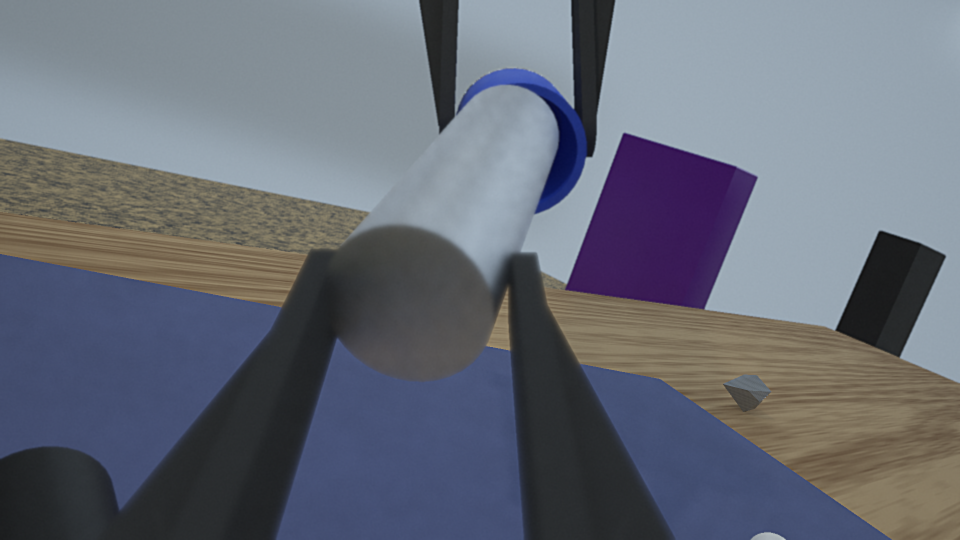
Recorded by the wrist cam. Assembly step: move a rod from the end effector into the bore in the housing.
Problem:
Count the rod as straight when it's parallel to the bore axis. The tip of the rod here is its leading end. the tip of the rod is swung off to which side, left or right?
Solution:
right

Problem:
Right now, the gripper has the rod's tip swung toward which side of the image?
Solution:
Right

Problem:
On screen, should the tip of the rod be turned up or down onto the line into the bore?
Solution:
down

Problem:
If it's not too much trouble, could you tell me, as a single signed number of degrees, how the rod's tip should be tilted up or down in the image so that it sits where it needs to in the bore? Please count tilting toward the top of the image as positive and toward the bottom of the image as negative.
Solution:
-5°

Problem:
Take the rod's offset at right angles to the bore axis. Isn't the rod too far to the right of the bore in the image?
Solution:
No

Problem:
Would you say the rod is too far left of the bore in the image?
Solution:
Yes

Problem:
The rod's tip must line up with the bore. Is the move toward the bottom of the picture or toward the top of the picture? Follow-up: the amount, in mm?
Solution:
5 mm down

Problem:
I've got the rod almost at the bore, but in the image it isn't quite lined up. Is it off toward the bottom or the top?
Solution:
top
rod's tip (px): [507, 136]
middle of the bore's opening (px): [519, 151]
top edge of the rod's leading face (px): [507, 85]
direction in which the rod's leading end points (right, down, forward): [0.19, -0.42, 0.89]
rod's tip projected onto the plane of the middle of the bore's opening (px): [506, 133]
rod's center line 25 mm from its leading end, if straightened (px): [512, 156]
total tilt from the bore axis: 13°
